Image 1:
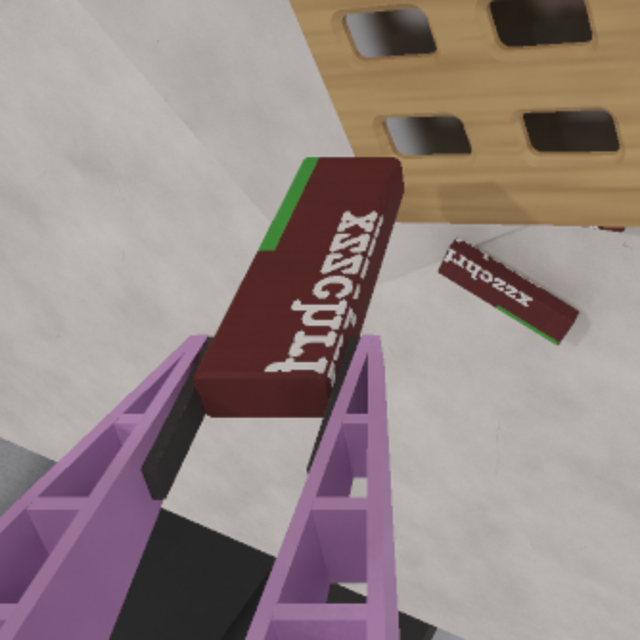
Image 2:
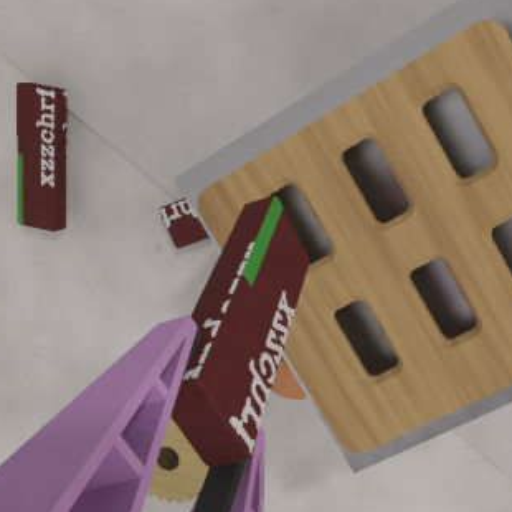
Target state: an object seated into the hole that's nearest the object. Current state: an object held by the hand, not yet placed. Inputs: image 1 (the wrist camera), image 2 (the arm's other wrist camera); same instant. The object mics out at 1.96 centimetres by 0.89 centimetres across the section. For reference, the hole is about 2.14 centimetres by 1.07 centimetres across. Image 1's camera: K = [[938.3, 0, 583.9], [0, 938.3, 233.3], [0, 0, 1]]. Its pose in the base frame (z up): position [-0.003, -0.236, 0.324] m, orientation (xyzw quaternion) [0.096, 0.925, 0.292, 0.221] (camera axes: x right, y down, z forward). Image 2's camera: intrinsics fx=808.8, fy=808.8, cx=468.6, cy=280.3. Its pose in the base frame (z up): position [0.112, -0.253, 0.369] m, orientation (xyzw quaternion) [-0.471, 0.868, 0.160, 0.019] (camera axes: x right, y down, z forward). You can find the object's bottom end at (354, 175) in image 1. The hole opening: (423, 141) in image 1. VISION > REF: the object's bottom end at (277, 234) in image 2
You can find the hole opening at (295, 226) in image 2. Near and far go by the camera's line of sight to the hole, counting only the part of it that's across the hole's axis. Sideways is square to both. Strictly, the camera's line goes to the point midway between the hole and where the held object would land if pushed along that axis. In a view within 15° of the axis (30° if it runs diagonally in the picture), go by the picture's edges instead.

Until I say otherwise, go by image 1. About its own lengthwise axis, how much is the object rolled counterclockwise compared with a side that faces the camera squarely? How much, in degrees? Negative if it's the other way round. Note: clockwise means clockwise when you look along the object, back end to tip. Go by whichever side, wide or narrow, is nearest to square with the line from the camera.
26

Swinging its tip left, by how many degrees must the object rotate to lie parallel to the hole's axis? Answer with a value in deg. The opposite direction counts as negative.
-12

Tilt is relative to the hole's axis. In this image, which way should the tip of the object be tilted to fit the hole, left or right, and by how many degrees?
Right, 12 degrees

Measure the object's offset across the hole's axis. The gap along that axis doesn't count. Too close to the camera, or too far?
Too close.

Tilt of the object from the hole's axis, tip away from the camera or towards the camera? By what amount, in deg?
18° away

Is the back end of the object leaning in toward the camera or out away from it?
toward

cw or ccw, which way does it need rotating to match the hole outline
ccw

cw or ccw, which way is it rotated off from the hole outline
cw
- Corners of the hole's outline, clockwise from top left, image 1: (375, 121), (456, 119), (471, 161), (392, 162)
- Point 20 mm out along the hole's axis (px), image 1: (376, 191)
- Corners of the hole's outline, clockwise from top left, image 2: (258, 200), (290, 181), (332, 252), (300, 270)
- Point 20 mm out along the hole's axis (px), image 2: (263, 243)
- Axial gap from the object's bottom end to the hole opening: 24.1 mm
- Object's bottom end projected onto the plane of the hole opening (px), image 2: (315, 215)
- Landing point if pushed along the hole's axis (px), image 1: (413, 115)
